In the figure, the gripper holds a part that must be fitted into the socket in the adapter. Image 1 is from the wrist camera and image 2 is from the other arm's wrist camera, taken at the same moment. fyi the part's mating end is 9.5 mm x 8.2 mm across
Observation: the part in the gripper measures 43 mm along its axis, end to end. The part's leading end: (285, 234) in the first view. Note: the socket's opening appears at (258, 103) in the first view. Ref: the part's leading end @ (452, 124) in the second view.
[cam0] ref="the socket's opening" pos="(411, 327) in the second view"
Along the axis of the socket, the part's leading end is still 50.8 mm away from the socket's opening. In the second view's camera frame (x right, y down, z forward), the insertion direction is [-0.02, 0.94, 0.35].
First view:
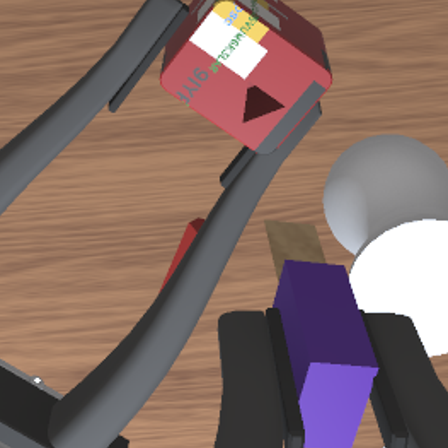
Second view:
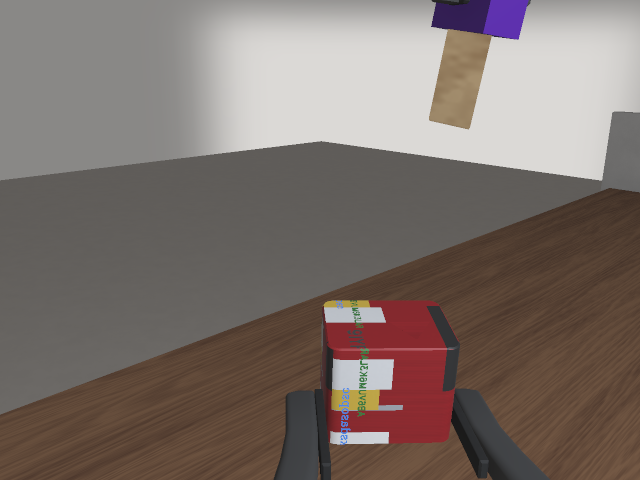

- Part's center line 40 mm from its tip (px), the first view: (327, 393)
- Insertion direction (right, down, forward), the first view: [0.01, -0.40, 0.92]
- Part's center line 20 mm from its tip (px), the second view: (474, 29)
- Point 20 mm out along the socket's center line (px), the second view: (418, 253)
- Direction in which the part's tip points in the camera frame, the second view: [-0.15, 0.93, 0.33]
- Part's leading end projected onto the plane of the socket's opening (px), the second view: (432, 328)
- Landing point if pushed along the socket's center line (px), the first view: (275, 117)
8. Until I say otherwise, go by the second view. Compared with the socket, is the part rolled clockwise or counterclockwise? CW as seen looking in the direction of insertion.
Counterclockwise
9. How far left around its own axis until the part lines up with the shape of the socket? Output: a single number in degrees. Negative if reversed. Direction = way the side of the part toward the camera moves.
26
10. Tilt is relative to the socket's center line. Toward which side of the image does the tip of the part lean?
Left
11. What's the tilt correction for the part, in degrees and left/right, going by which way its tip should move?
7° right
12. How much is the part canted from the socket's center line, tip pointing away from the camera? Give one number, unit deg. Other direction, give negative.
-2
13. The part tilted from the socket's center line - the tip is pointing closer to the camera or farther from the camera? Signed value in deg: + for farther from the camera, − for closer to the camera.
-2
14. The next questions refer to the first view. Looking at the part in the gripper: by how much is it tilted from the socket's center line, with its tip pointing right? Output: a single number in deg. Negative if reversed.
-6
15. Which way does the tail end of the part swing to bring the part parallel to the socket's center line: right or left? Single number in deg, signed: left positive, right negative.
6
